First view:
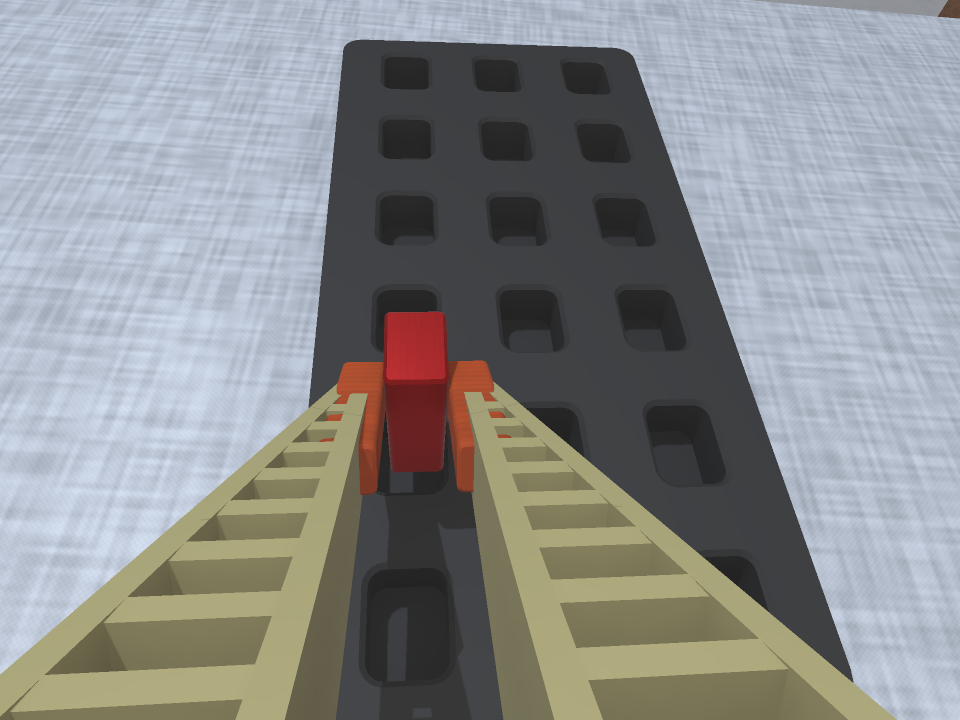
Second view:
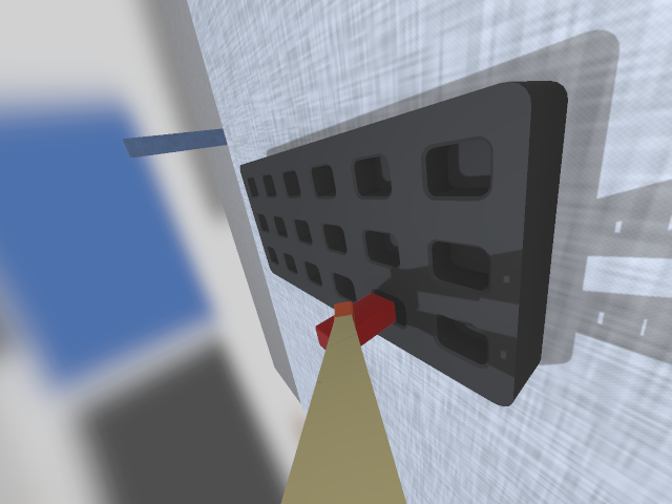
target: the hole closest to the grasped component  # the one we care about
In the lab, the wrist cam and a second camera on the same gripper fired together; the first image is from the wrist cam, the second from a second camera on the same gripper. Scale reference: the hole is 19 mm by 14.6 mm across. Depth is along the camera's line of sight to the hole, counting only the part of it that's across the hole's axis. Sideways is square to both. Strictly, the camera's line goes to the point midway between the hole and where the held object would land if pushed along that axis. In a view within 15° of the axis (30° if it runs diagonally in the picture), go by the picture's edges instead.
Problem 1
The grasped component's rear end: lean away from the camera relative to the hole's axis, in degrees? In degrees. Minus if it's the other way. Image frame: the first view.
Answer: 0
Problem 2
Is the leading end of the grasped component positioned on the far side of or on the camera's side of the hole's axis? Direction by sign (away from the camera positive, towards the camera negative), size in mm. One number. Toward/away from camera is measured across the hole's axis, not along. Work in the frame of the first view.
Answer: 1
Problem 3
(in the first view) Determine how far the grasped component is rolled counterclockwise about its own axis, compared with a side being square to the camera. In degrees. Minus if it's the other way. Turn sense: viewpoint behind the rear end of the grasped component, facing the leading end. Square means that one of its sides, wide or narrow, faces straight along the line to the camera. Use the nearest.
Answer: 0
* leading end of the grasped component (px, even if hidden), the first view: (416, 440)
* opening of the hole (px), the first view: (407, 447)
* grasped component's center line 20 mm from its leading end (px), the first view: (416, 387)
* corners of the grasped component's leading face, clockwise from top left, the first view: (394, 411), (438, 410), (440, 469), (393, 471)
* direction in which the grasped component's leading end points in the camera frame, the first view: [-0.07, 0.57, 0.82]
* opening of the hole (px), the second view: (388, 308)
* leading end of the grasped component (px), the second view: (383, 306)
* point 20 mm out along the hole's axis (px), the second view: (356, 329)
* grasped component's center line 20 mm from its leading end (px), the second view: (351, 327)
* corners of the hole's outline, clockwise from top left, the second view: (371, 288), (402, 301), (406, 329), (375, 314)
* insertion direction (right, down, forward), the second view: [0.78, -0.35, 0.51]
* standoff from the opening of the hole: 2 mm
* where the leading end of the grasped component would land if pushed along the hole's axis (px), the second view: (386, 304)
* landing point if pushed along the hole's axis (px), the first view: (416, 444)
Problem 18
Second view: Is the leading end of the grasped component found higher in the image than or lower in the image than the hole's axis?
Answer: higher
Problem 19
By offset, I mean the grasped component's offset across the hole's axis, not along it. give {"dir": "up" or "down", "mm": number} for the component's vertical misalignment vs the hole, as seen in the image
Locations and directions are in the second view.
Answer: {"dir": "up", "mm": 2}
